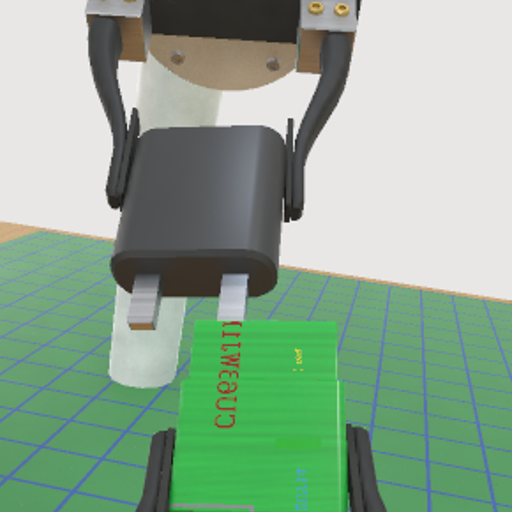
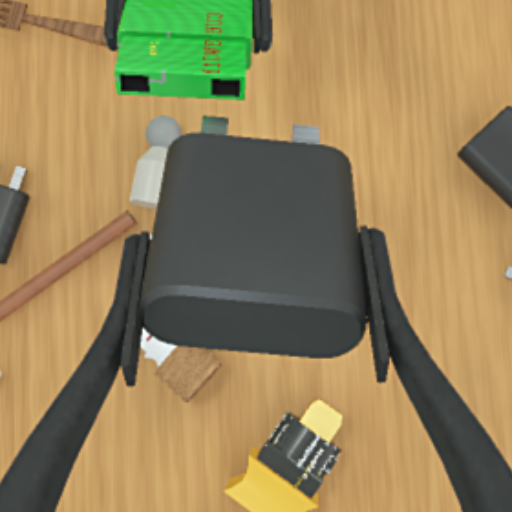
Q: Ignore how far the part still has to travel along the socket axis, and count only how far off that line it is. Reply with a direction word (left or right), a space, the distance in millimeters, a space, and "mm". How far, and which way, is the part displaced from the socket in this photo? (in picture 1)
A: left 18.7 mm
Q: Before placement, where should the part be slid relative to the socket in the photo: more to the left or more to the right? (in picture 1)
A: It should be slid more to the right.
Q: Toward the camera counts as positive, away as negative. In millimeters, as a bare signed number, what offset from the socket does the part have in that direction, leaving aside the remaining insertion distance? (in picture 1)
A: -9.6
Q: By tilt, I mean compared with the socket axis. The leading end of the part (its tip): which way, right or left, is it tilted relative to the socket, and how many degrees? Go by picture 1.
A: Left, 2.0°
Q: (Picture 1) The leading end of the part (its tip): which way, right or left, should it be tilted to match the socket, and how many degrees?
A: Right, 2.0°
